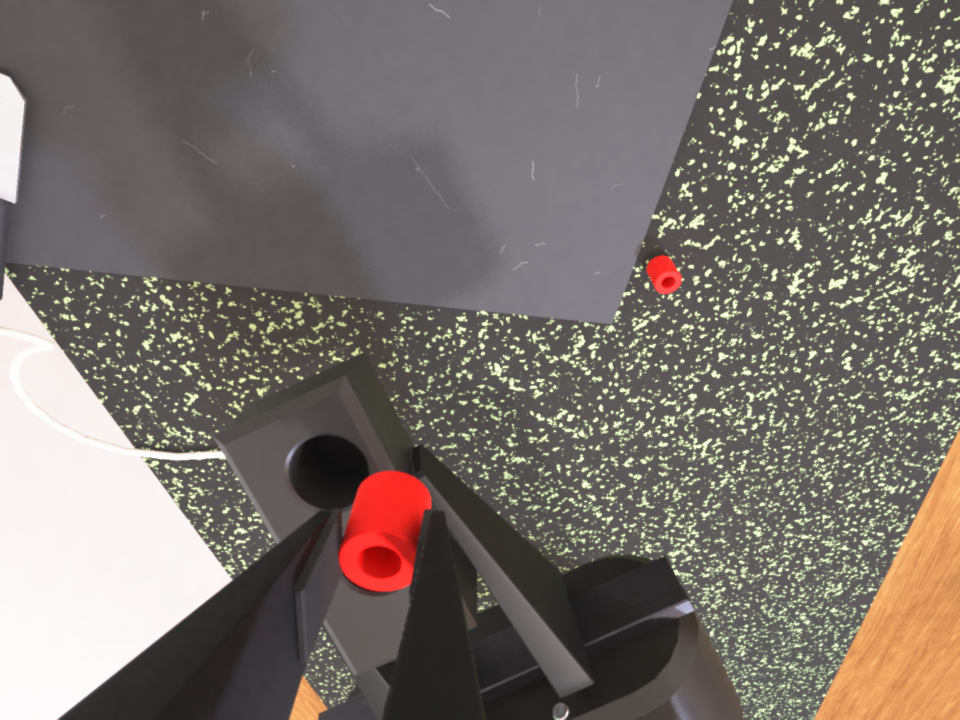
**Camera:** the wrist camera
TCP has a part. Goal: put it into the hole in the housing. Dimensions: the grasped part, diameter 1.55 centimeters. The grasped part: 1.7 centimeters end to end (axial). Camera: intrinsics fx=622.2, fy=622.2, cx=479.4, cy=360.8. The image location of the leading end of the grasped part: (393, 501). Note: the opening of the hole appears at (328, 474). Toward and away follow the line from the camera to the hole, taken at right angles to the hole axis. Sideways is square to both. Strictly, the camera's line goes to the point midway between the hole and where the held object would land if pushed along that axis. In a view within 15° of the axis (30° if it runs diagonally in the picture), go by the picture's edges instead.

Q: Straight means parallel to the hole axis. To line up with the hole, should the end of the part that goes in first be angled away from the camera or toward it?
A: away
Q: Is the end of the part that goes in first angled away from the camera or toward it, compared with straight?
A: toward
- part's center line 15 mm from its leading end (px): (381, 554)
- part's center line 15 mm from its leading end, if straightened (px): (383, 537)
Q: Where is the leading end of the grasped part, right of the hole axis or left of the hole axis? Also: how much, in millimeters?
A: right, 15 mm
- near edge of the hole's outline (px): (342, 439)
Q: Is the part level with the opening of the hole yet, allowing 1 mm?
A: no
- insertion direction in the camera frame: [0.00, -0.22, 0.97]
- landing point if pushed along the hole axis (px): (399, 482)
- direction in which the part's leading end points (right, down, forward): [0.03, -0.46, 0.89]
